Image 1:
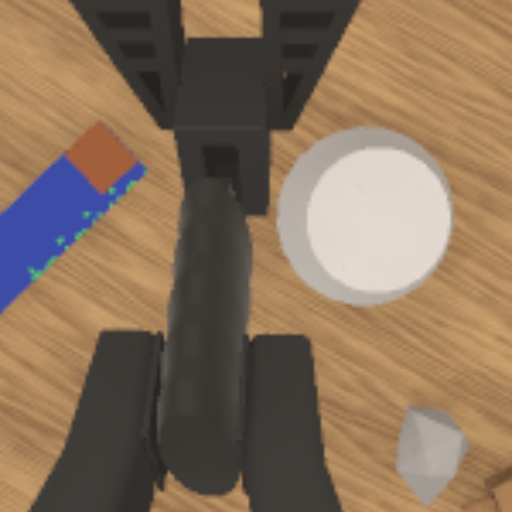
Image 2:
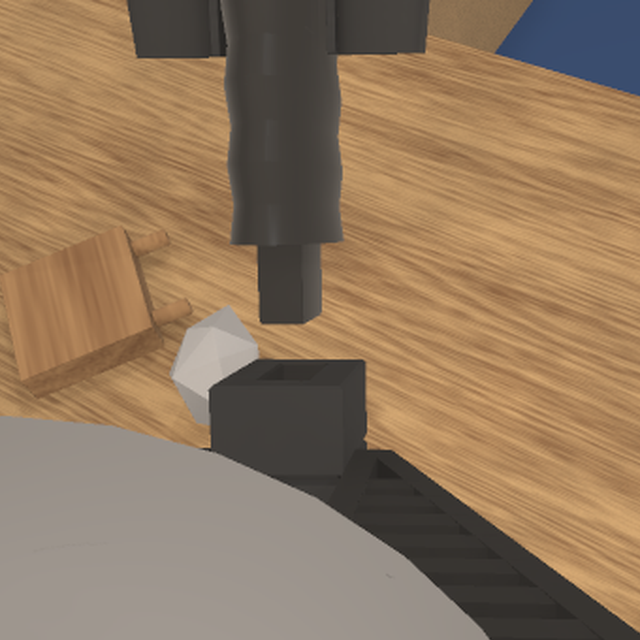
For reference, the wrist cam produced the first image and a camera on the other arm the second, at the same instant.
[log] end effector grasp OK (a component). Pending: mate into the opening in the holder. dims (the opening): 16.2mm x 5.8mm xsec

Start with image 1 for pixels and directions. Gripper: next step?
It's lined up and straight, so push it straight in.
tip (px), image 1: [220, 204]
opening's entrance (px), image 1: [222, 175]
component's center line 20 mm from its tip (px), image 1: [211, 302]
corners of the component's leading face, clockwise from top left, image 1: [202, 177], [231, 178], [237, 228], [209, 228]
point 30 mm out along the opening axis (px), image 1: [210, 321]
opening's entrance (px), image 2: [294, 371]
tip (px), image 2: [292, 319]
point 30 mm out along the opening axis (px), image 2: [287, 120]
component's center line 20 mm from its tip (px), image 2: [288, 151]
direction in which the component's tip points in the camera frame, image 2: [0.01, 0.98, 0.20]
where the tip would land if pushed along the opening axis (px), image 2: [294, 371]
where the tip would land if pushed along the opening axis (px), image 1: [222, 175]
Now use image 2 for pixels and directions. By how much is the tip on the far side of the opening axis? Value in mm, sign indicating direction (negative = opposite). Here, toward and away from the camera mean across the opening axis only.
0.0
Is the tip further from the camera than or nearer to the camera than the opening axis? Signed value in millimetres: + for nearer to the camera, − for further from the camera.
0.0
